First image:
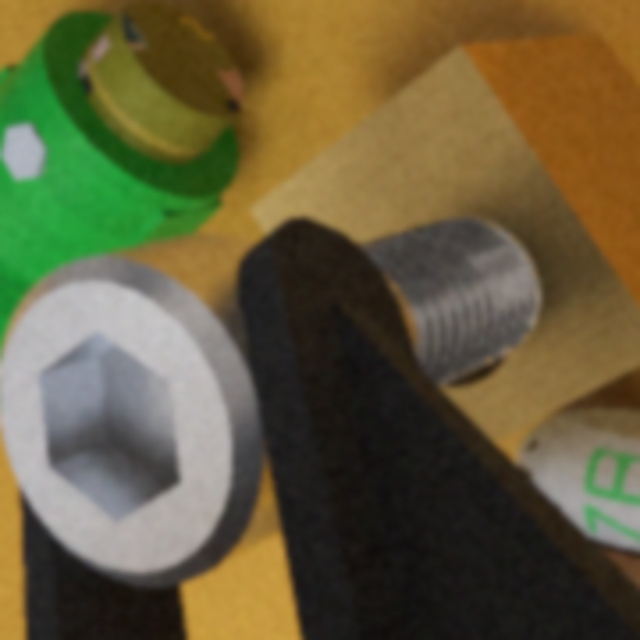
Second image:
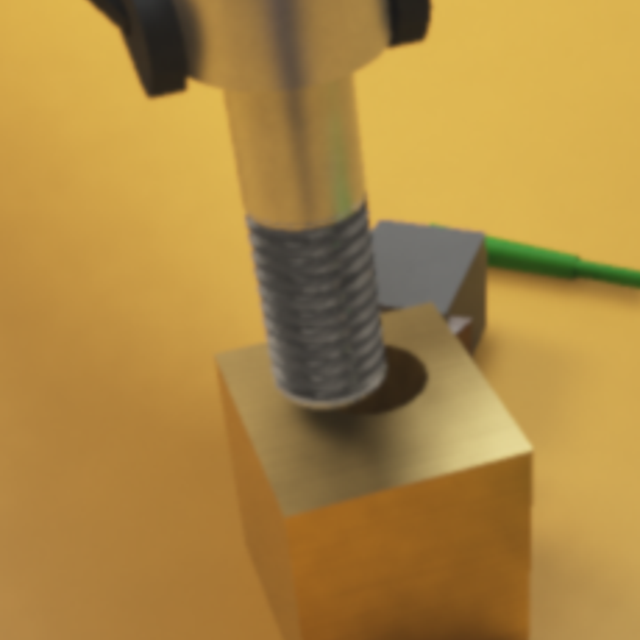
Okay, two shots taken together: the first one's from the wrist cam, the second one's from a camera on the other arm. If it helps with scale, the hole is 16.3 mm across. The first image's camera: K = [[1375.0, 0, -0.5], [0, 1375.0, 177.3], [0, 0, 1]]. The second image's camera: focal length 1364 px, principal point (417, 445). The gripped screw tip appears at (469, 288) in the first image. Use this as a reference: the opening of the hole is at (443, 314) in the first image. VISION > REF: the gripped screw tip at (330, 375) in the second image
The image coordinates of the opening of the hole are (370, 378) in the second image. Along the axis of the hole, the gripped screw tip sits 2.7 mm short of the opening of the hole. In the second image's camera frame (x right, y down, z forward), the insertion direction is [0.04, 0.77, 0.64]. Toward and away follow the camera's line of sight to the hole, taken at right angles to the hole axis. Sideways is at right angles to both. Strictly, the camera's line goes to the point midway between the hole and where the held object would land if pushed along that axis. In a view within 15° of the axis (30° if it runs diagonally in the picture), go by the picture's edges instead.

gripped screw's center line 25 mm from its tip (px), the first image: (355, 331)
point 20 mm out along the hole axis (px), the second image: (360, 255)
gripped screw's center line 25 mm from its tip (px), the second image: (307, 215)
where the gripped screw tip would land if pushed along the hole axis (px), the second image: (331, 390)
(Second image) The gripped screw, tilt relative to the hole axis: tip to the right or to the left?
right
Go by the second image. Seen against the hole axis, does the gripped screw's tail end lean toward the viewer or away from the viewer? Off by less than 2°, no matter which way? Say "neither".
neither
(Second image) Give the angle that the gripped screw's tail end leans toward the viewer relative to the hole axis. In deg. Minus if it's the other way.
0
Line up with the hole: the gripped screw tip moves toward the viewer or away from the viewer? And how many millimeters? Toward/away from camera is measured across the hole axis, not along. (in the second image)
2.1 mm away
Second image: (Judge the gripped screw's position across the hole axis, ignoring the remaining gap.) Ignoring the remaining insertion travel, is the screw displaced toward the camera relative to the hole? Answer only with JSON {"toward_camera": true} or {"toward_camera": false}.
{"toward_camera": true}
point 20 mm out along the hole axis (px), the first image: (348, 350)
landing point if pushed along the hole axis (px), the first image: (480, 284)
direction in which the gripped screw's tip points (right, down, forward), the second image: [0.07, 0.77, 0.64]
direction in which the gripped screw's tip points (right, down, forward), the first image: [0.68, -0.10, 0.73]
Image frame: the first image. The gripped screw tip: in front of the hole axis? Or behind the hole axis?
in front
